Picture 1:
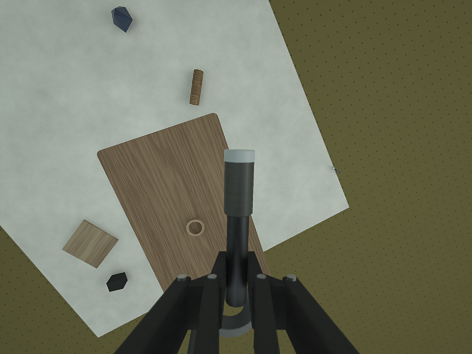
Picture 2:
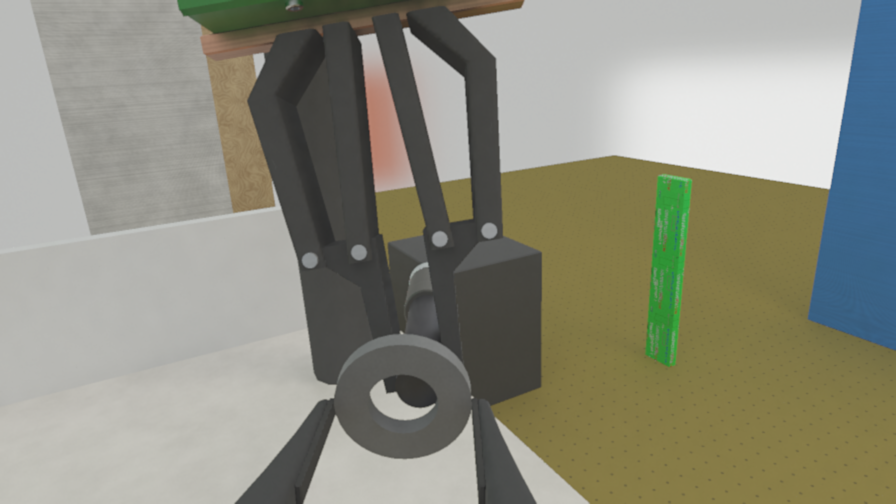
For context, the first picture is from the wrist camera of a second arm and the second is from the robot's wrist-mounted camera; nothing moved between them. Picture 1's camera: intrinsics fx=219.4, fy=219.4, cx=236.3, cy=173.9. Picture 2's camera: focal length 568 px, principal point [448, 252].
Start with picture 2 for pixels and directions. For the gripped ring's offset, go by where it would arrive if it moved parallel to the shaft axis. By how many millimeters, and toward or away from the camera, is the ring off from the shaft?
1.0 mm away from the camera.
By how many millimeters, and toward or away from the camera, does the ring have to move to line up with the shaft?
1.0 mm toward the camera.
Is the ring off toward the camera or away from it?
away
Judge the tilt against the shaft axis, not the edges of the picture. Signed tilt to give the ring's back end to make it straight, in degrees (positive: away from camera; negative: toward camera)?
-7°
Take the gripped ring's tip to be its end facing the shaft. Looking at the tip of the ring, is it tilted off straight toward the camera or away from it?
Toward
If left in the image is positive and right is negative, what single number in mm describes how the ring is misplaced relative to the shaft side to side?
+4.3 mm
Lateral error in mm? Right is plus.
-4.3 mm
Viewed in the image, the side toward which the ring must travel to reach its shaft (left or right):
Right
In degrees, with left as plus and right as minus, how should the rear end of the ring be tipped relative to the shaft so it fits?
+2°
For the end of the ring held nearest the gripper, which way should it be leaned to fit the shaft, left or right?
left
